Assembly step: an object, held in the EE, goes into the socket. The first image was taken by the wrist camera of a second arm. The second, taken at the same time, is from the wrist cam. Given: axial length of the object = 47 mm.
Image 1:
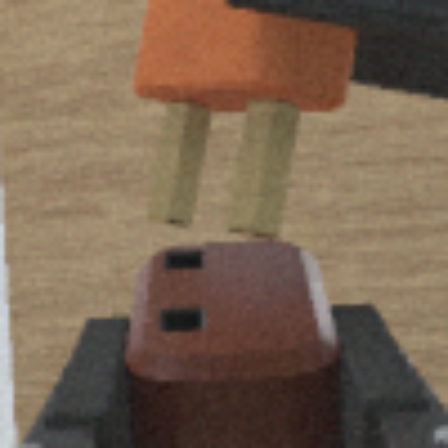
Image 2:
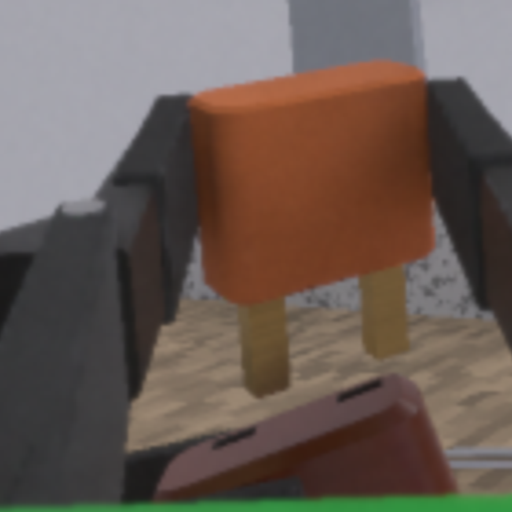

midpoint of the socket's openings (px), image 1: (183, 287)
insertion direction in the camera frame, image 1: [0.07, 0.97, 0.22]
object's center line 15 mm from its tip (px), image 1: (227, 118)
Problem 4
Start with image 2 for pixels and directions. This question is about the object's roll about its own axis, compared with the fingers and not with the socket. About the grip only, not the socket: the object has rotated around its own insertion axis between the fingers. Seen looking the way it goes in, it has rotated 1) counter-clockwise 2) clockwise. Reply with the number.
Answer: 1
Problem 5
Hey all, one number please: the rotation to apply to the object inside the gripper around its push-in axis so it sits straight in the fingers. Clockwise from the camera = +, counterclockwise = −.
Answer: 29°
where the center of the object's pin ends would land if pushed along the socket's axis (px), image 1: (209, 266)
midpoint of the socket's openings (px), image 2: (296, 414)
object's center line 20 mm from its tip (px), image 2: (320, 250)
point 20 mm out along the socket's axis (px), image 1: (172, 136)
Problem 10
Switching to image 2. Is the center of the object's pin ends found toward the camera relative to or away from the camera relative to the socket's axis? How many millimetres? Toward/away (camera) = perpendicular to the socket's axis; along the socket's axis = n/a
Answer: 4 mm toward
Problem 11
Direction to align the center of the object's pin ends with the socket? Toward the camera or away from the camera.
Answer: away
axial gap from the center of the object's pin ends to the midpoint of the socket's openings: 5 mm
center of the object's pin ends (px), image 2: (328, 371)
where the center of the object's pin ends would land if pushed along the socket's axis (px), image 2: (341, 403)
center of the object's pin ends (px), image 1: (207, 229)
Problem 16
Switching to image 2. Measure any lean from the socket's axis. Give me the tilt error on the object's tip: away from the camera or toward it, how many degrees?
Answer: Away from the camera, 17°
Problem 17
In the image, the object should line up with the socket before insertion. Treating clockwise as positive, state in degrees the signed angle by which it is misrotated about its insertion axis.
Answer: -29°
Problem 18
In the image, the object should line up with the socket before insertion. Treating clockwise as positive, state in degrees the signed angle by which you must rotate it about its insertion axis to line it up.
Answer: +29°
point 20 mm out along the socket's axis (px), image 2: (250, 295)
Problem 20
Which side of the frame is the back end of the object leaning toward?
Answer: Right
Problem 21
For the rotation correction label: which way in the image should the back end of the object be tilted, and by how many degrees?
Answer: Left, 16°
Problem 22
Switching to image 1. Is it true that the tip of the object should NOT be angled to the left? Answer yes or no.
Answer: yes
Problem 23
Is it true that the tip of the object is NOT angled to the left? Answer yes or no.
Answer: no
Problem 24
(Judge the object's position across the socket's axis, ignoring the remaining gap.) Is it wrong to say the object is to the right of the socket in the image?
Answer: No
